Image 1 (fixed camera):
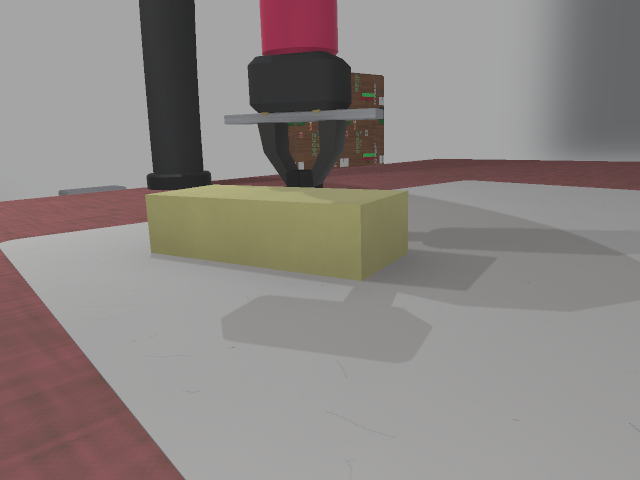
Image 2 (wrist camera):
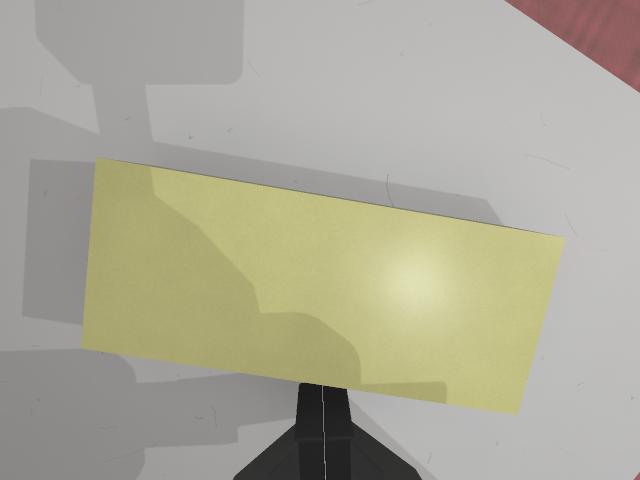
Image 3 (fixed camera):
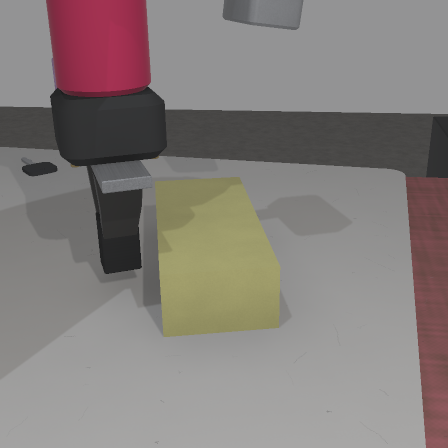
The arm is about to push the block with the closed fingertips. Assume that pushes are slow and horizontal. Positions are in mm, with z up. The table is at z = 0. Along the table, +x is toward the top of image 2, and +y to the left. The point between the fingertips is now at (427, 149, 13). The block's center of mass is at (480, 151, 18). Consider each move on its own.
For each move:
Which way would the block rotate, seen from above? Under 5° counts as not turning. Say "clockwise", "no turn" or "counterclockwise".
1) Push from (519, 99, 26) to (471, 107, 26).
clockwise
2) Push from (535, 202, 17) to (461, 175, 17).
counterclockwise
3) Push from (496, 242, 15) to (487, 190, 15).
no turn
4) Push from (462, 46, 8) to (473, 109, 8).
no turn
